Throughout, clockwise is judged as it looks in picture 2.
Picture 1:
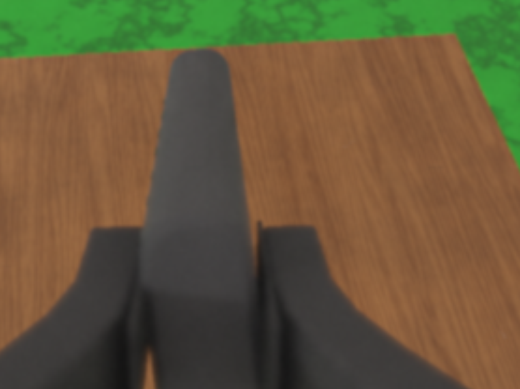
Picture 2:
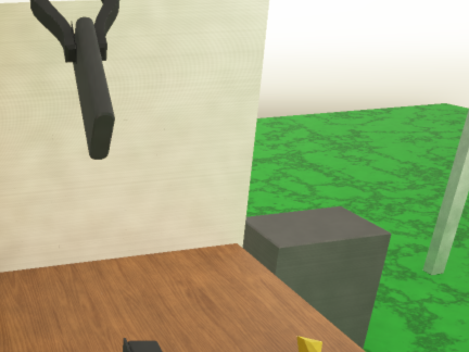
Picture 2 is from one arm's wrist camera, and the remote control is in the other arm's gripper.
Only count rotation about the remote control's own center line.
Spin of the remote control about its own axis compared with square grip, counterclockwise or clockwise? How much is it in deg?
clockwise, 5°
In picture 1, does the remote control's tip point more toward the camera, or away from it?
away
